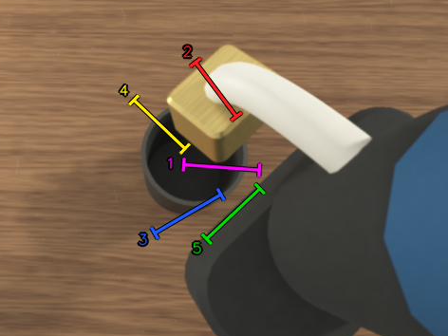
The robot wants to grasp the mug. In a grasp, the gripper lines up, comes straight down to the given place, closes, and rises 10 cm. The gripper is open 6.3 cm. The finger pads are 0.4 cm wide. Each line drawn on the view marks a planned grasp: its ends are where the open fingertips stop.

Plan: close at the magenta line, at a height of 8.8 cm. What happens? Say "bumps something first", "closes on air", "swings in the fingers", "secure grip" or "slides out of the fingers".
secure grip
